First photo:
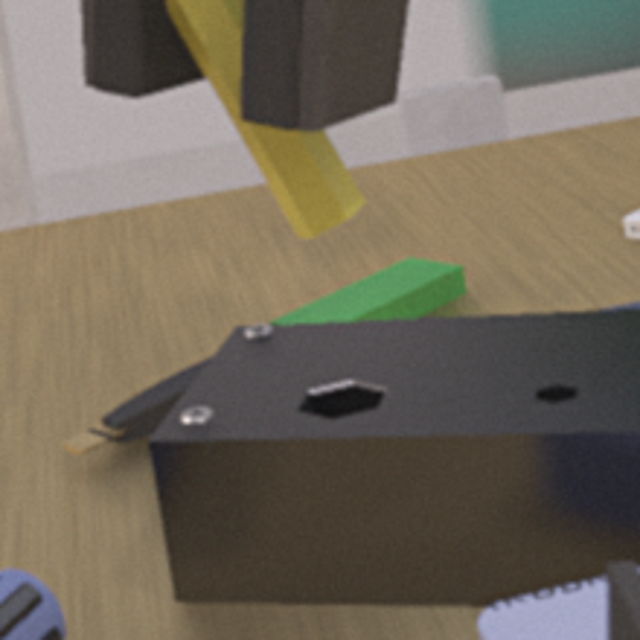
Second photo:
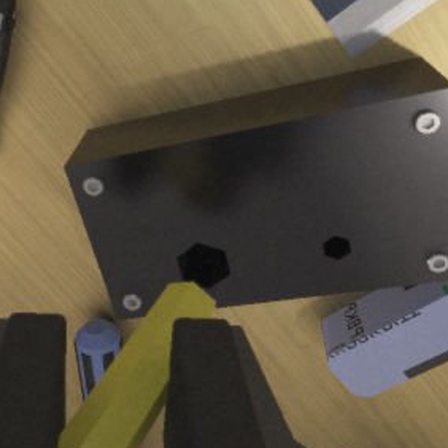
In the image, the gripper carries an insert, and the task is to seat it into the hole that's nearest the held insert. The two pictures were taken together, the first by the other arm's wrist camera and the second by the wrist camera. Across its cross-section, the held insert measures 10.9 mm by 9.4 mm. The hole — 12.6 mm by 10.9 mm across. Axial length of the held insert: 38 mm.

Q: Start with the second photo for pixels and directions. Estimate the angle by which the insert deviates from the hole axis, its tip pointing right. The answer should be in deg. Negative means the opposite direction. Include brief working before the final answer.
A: Tip at (191, 302)
30 mm back along its center line: (108, 429)
If it were straight, that would be at (176, 433)
The difference has a component of 70.3 px left
At about 6.84 px/mm, that's 70.3 / 6.84 = 10.3 mm
Its back end leans asin(10.3 / 30) = 20° that way, so its tip points right
So: 20
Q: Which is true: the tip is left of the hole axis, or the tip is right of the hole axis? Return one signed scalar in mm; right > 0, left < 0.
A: -1.8
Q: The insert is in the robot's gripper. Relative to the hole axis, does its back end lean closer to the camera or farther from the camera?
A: farther
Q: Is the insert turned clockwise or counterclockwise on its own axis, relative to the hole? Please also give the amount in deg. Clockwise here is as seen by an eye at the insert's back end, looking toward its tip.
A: clockwise, 18°
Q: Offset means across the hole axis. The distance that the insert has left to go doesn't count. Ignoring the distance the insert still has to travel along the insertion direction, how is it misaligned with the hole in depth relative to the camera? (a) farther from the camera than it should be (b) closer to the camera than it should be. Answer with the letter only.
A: b
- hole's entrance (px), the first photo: (342, 400)
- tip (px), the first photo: (332, 220)
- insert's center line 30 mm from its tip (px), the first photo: (225, 34)
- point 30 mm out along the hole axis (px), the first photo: (309, 187)
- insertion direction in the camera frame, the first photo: [0.16, 0.98, 0.09]
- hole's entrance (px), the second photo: (203, 266)
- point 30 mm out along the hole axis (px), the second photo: (195, 359)
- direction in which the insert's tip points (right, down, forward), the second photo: [0.50, -0.50, 0.71]
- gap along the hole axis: 23.1 mm
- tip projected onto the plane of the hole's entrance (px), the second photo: (198, 238)
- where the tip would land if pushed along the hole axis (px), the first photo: (356, 378)
